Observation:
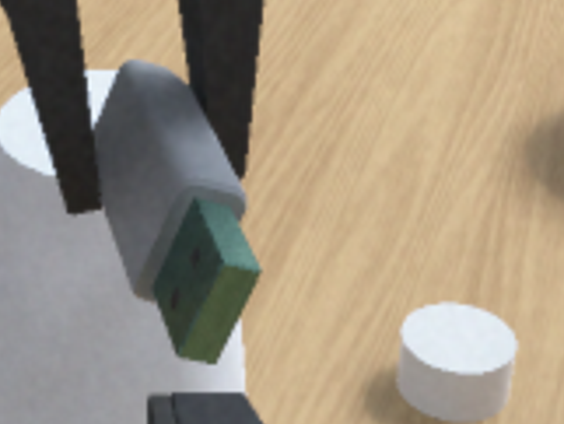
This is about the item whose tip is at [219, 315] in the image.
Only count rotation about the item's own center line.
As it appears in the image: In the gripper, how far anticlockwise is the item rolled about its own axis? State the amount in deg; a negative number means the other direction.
-28.2

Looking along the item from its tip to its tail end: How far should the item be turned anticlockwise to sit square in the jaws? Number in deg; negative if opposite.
28.2
